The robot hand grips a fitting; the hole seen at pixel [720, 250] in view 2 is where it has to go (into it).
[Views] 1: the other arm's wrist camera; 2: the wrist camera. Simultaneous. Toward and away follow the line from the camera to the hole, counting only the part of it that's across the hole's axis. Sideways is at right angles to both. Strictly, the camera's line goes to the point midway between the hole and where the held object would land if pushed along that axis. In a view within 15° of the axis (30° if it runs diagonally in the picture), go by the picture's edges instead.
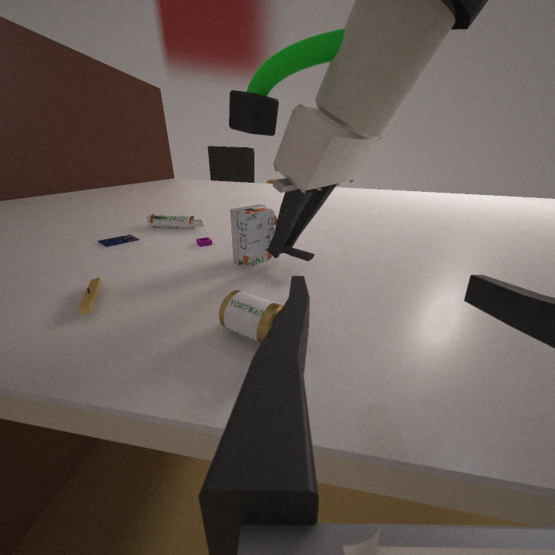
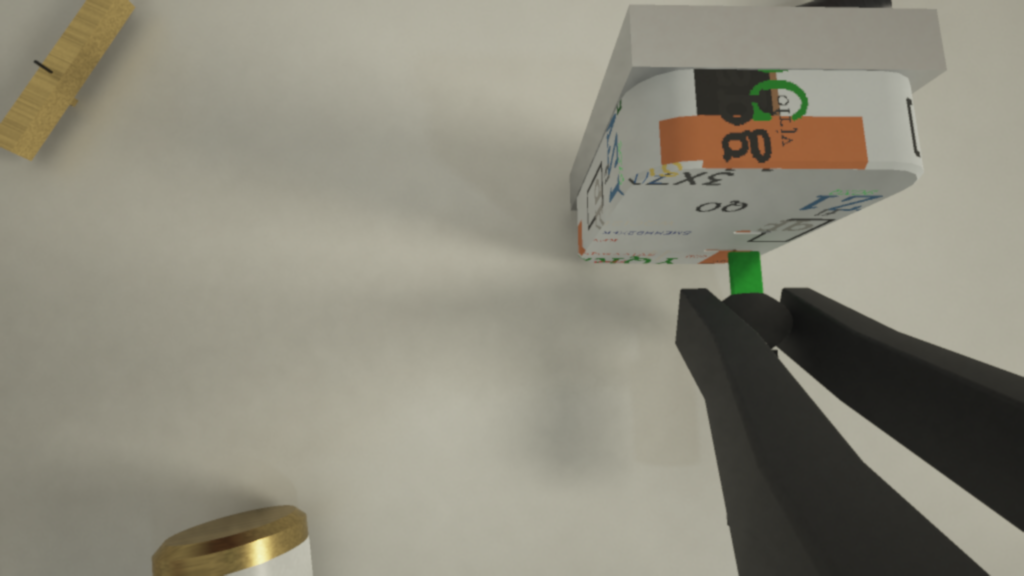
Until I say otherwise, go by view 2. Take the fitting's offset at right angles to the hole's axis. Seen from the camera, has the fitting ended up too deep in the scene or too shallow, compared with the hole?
Too shallow
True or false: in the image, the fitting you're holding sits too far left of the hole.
False
